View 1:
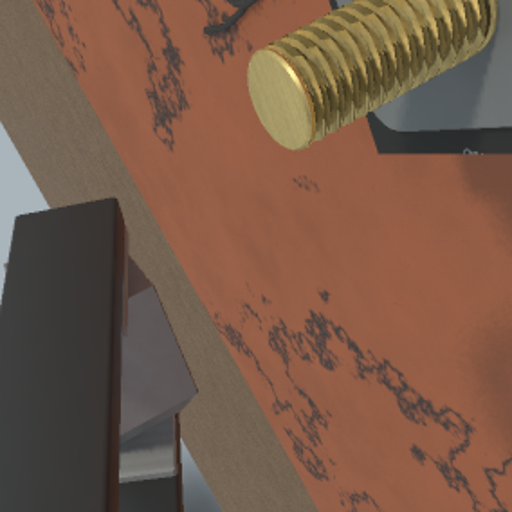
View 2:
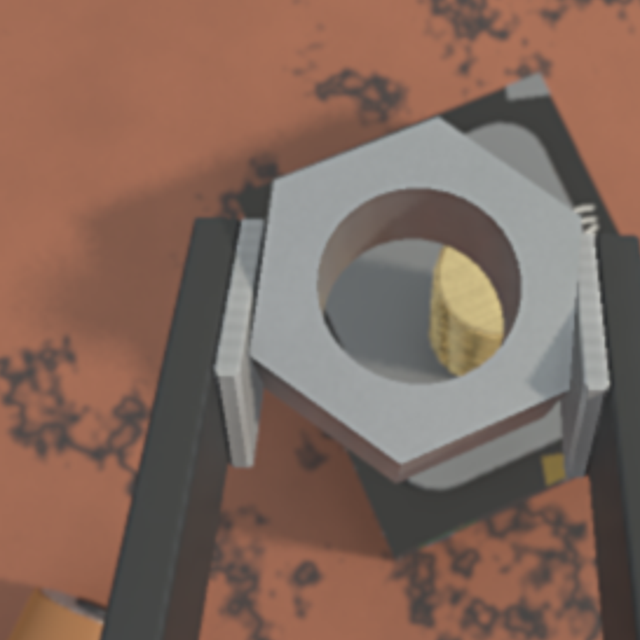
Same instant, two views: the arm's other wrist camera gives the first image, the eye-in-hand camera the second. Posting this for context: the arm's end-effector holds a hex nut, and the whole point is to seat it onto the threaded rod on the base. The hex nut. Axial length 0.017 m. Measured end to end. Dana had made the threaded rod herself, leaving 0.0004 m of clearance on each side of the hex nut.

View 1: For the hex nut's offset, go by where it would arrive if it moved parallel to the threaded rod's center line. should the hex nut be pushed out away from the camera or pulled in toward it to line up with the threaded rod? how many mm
pushed out away from the camera, 5 mm
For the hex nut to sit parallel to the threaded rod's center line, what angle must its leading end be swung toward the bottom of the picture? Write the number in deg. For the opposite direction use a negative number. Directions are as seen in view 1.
-2
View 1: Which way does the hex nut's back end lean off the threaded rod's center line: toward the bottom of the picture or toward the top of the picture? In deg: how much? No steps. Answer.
2 deg up
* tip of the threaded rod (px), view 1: (276, 102)
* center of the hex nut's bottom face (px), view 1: (143, 318)
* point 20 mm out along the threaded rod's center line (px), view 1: (183, 152)
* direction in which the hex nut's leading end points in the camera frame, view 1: [0.87, -0.46, 0.18]
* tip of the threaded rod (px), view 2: (498, 274)
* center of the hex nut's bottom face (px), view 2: (413, 324)
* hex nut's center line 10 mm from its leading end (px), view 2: (417, 302)
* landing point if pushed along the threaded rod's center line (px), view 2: (411, 385)
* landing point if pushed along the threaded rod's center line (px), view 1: (343, 203)
